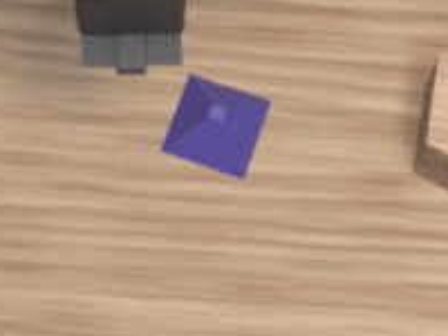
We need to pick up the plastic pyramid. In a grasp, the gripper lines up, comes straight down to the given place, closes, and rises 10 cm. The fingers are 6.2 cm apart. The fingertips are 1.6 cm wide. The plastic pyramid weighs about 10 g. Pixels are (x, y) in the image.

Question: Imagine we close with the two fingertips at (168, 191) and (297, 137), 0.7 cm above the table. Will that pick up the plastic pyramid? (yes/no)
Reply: no
